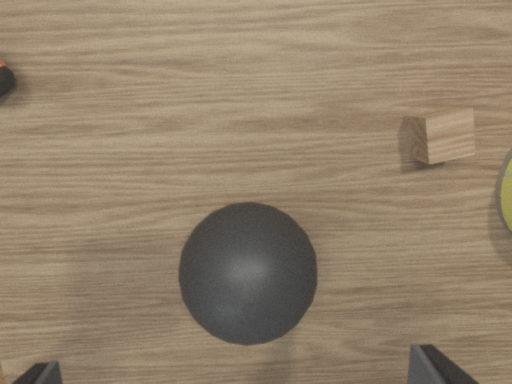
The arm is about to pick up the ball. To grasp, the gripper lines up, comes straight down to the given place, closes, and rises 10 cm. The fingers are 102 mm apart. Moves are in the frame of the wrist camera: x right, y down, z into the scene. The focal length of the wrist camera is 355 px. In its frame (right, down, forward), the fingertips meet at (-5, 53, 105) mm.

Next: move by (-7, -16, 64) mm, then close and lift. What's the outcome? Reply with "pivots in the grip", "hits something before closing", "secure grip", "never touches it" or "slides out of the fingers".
secure grip

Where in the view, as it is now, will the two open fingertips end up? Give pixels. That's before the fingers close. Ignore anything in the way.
(120, 274) and (335, 265)
